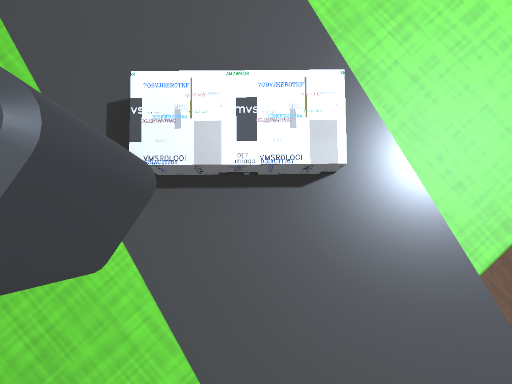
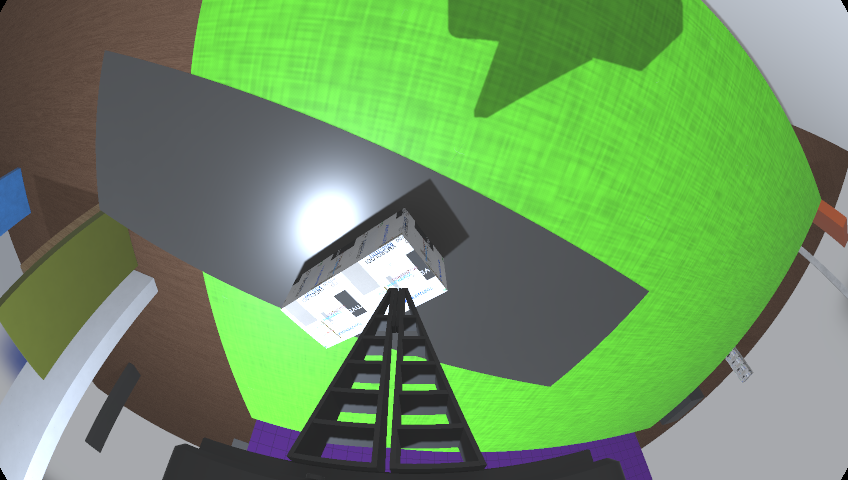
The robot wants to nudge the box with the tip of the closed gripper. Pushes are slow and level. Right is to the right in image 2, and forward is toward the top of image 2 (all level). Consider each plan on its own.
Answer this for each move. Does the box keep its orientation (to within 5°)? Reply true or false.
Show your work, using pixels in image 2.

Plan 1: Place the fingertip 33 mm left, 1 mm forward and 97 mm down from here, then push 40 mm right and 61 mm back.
Center of mass: (360, 285)
Path: (361, 206) to (416, 271)
Looking along the push, its line passes 44 mm left of the center of mass.
Pushing on the left turns it clockwise.
Answer: false

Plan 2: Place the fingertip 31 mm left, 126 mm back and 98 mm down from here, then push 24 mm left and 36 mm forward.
Center of mass: (360, 285)
Path: (378, 324) to (349, 296)
Looking along the push, its line passes 25 mm left of the center of mass.
Pushing on the left turns it clockwise.
Answer: false

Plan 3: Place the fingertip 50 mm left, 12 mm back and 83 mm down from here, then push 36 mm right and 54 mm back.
Center of mass: (360, 285)
Path: (339, 230) to (391, 288)
Looking along the push, its line passes 23 mm left of the center of mass.
Pushing on the left turns it clockwise.
Answer: false

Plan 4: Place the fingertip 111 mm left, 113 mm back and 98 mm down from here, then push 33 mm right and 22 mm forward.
Center of mass: (360, 285)
Path: (300, 312) to (326, 297)
Looking along the push, its line passes 1 mm left of the center of mass.
That leaves almost no lever to turn it.
Answer: true

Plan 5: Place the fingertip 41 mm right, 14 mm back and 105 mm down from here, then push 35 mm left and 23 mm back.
Center of mass: (360, 285)
Path: (458, 218) to (415, 244)
Looking along the push, its line passes 1 mm left of the center of mass.
That leaves almost no lever to turn it.
Answer: true

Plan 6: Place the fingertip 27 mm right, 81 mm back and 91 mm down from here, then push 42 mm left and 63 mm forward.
Center of mass: (360, 285)
Path: (439, 295) to (386, 232)
Looking along the push, its line passes 48 mm right of the center of mass.
Pushing on the right turns it counterclockwise.
Answer: false

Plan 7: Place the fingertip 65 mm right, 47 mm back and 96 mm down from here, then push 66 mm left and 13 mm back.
Center of mass: (360, 285)
Path: (485, 259) to (406, 273)
Looking along the push, its line passes 1 mm left of the center of mass.
That leaves almost no lever to turn it.
Answer: true
